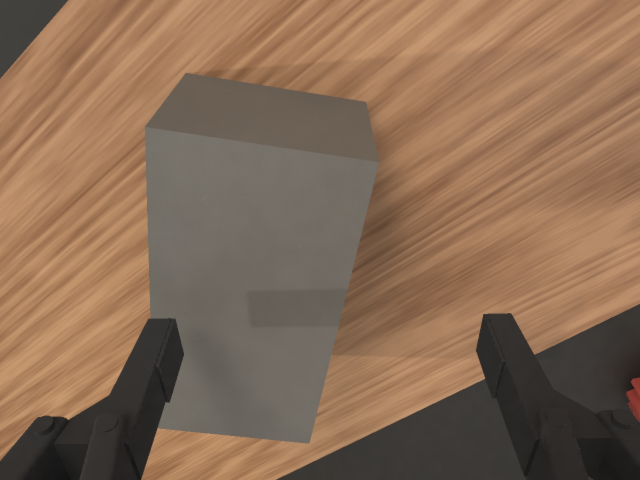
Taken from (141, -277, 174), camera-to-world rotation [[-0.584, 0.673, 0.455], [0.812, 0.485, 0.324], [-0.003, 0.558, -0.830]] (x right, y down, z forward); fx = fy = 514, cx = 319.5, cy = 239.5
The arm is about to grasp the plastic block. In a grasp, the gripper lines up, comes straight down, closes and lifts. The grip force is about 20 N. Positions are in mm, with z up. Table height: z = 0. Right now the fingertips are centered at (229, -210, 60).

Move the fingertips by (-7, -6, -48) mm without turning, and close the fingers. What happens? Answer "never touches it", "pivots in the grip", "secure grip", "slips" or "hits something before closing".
hits something before closing

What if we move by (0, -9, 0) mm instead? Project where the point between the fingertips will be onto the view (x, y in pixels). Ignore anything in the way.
(303, 321)

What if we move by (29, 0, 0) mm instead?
(277, 386)

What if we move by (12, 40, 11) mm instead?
(407, 433)

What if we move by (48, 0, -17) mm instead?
(253, 377)

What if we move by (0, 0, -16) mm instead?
(328, 299)

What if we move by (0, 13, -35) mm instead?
(355, 281)

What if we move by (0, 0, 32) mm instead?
(330, 424)

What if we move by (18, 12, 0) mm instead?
(326, 383)
